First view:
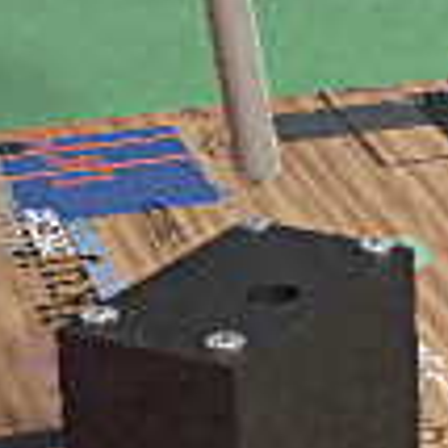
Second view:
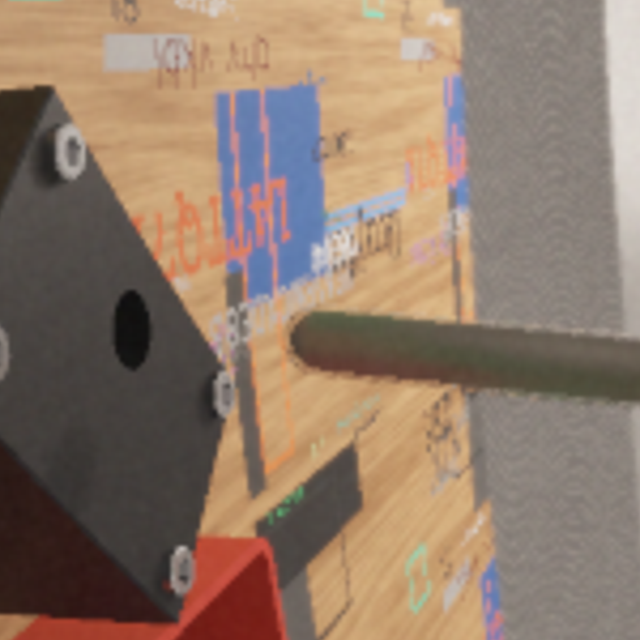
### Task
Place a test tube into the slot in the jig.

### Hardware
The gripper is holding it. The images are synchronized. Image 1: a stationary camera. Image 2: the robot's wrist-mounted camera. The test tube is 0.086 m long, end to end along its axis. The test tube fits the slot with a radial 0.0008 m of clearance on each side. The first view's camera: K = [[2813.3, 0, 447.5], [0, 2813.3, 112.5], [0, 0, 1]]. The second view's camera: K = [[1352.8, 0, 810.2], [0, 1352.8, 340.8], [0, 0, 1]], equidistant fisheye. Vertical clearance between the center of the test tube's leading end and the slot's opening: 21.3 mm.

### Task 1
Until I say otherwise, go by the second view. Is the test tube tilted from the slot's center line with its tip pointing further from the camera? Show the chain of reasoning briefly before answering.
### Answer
If it were straight, the test tube would be seen about 67° from end-on
It's seen about 71° from end-on
Its back end leans 71 - 67 = 4° further from the camera, so its tip points nearer to the camera
So: No
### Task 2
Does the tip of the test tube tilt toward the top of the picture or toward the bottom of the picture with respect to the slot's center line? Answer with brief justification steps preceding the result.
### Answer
Tip at (286, 336)
30 mm back along its center line: (528, 360)
If it were straight, that would be at (526, 331)
The difference has a component of 29.3 px toward the bottom of the picture
At about 8.66 px/mm, that's 29.3 / 8.66 = 3.4 mm
Its back end leans asin(3.4 / 30) = 7° that way, so its tip points toward the top of the picture
So: Up
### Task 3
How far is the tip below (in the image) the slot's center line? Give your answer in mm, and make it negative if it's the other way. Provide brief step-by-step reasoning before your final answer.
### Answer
Tip at (286, 336), slot at (132, 330)
Gap along the axis ≈ 21.3 mm
Pushed straight in, it lands at (134, 340)
Its miss has a component of 10.0 px toward the bottom of the picture
Scale that way ≈ 8.07 px/mm
Offset = 10.0 / 8.07 = 1.2 mm
So: +1.2
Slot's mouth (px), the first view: (272, 294)
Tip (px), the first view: (259, 185)
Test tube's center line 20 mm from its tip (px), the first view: (241, 83)
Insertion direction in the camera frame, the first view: [0.03, 0.95, 0.31]
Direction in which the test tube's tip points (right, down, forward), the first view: [0.13, 0.91, 0.39]
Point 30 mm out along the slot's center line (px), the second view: (351, 325)
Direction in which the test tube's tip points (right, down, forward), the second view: [-0.99, -0.09, -0.06]
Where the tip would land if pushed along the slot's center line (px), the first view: (265, 295)
